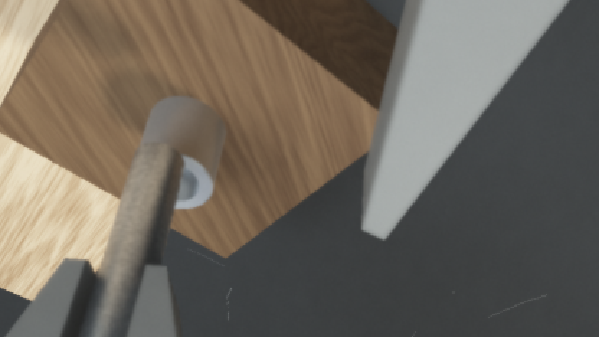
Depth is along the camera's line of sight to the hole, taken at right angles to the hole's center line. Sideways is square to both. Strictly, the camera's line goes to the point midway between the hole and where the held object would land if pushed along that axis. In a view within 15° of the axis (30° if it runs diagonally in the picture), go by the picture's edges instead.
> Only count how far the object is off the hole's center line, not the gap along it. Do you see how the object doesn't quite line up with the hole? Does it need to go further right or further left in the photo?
It needs to go further right.

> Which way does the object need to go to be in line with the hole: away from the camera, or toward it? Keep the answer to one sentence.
It needs to go away from the camera.

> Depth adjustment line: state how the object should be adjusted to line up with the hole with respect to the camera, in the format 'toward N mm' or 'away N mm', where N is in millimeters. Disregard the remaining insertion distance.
away 13.0 mm

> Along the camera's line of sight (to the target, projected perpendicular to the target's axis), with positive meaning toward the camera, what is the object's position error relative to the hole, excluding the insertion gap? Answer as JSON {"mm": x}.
{"mm": 13.0}
